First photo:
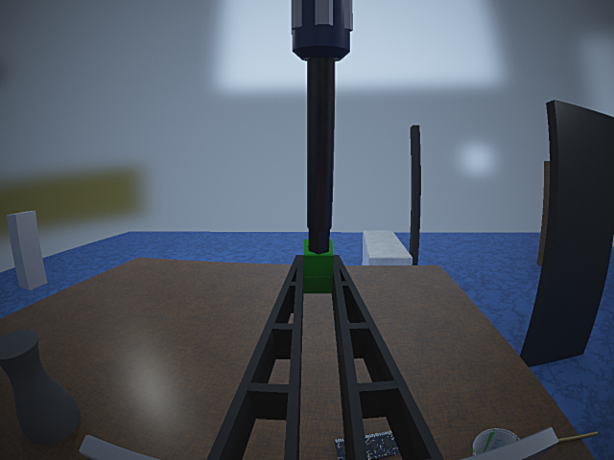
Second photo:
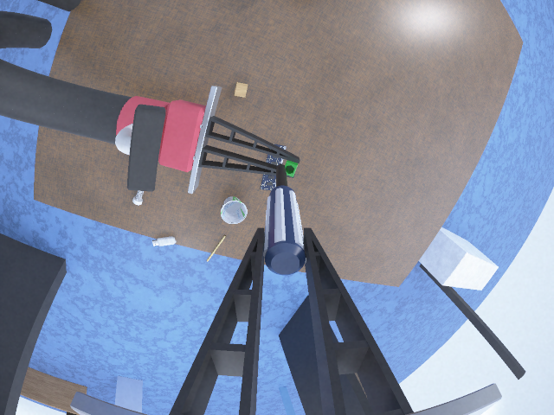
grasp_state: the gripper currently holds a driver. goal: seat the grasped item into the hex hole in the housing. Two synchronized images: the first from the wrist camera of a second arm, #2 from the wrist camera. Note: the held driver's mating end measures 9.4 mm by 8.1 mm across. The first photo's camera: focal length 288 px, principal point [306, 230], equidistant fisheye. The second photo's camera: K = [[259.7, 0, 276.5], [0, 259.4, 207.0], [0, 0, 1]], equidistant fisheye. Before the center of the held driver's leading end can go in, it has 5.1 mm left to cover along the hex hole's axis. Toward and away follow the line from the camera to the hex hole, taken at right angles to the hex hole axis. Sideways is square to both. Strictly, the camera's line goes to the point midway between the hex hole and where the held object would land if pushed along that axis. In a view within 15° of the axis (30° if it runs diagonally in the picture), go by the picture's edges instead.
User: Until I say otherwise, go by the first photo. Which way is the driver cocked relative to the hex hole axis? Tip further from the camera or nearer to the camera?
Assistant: nearer

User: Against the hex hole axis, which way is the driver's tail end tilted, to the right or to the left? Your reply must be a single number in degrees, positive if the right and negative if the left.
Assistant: -0.2

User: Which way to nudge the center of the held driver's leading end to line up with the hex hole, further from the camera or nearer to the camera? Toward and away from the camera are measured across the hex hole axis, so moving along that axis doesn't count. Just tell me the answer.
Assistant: further

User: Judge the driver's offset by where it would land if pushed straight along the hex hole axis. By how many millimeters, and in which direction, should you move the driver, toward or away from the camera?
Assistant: 8.6 mm away from the camera
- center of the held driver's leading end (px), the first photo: [318, 249]
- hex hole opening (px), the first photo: [318, 246]
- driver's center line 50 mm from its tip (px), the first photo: [320, 119]
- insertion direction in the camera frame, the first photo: [0.01, 0.82, 0.57]
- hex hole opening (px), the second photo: [289, 169]
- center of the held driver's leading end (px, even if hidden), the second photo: [280, 167]
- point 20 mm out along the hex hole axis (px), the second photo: [287, 174]
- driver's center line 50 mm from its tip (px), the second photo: [281, 186]
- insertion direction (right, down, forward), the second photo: [0.16, -0.38, 0.91]
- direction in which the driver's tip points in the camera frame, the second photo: [0.00, -0.43, 0.90]
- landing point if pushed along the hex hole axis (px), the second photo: [281, 166]
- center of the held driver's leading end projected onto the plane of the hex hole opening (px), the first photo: [318, 259]

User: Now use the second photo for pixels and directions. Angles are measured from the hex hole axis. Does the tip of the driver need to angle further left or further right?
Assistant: Further right

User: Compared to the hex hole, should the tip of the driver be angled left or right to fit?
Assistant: Right.
